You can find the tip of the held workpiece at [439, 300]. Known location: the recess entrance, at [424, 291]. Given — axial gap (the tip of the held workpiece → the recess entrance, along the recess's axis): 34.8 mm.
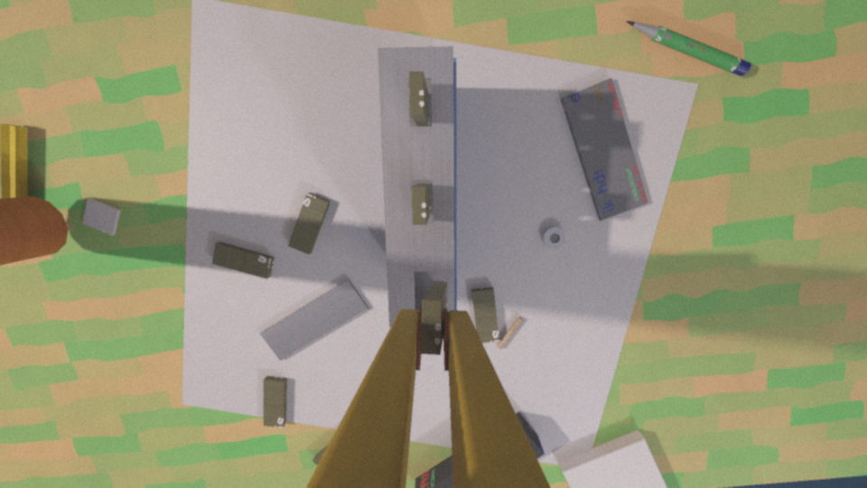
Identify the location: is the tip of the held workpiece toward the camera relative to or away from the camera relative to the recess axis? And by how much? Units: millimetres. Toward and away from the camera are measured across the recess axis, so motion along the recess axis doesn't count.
Toward, 8.5 mm
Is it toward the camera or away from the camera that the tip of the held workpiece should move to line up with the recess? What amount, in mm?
Away, 8.5 mm
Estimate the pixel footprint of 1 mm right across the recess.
1.9
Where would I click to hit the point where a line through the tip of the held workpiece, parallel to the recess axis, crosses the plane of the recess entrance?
[441, 277]
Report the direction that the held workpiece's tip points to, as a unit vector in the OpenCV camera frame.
[0.06, -0.04, 1.00]
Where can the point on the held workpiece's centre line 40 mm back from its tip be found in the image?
[432, 324]
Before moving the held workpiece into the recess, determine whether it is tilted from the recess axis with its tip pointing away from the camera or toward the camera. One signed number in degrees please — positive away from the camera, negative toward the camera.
+9
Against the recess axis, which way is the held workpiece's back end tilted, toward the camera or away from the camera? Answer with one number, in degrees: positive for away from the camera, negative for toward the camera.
-9
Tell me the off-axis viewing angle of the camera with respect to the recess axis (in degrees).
19°
